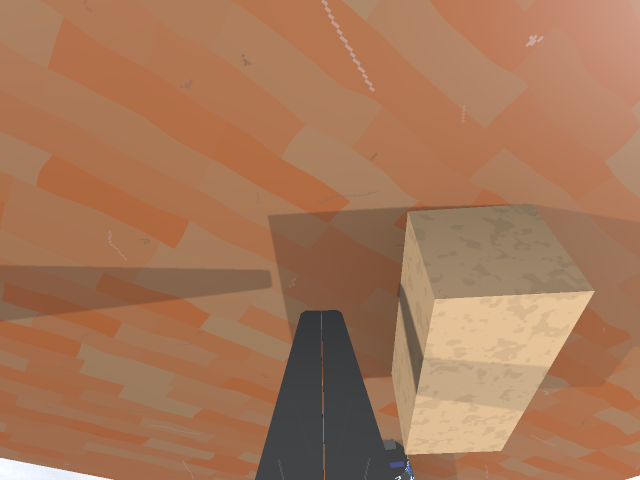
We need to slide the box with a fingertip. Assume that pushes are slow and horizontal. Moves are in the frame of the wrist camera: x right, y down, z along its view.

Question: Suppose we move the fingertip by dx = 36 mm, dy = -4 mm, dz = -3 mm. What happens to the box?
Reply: It slides, and turns clockwise by about 25° (seen from above).
